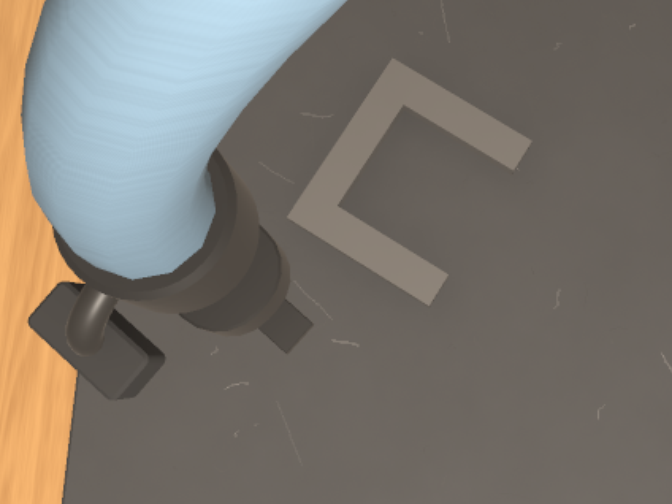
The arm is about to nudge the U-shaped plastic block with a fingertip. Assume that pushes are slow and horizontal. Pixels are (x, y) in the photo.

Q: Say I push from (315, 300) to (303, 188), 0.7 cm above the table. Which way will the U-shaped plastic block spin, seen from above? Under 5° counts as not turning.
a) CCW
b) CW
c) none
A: b
